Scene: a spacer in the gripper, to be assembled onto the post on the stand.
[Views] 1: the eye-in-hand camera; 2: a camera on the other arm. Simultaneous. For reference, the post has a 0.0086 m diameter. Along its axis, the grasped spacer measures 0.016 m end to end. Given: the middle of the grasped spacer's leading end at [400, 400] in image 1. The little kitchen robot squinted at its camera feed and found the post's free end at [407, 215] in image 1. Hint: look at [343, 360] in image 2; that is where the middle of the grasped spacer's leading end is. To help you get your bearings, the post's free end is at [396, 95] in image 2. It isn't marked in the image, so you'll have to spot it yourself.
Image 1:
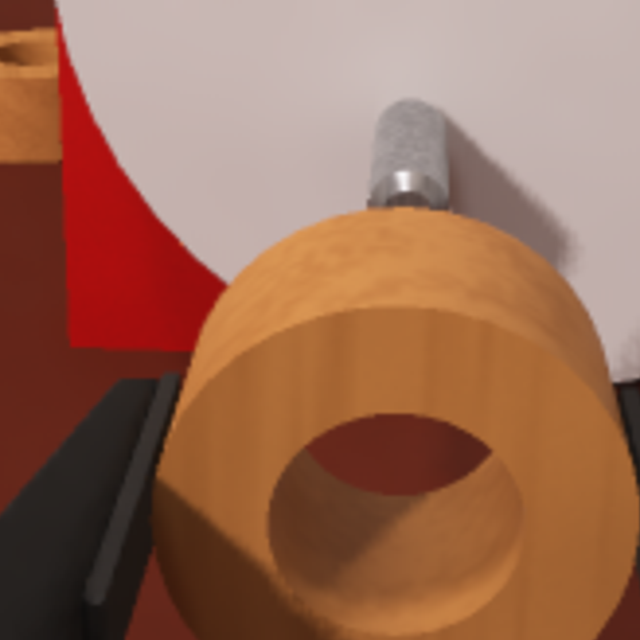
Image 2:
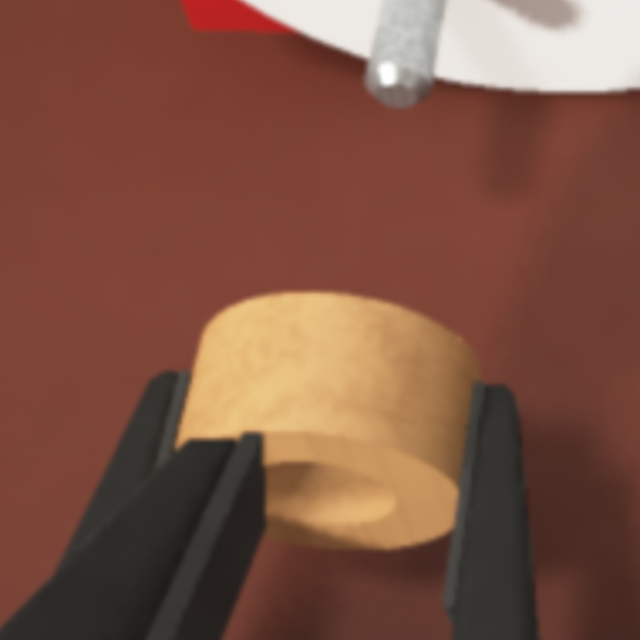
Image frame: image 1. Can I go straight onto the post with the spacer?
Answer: Yes. It's lined up and straight, so guide it straight on.
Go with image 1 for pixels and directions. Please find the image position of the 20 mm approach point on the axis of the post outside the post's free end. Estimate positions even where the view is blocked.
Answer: [404, 302]
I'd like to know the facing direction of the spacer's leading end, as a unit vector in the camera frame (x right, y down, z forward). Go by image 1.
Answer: [-0.02, -0.30, 0.95]
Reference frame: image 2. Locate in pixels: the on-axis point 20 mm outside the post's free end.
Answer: [371, 227]
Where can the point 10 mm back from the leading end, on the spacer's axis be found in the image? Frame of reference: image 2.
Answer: [328, 440]
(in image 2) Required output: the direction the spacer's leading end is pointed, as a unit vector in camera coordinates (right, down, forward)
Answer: [0.05, -0.80, 0.60]
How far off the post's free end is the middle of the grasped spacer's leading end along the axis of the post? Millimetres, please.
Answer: 39 mm
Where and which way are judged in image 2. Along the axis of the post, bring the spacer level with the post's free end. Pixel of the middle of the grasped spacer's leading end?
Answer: [394, 91]
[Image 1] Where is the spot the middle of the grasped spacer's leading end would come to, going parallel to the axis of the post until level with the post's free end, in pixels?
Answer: [407, 206]
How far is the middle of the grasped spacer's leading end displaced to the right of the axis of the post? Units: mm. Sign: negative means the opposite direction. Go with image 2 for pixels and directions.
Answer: 0
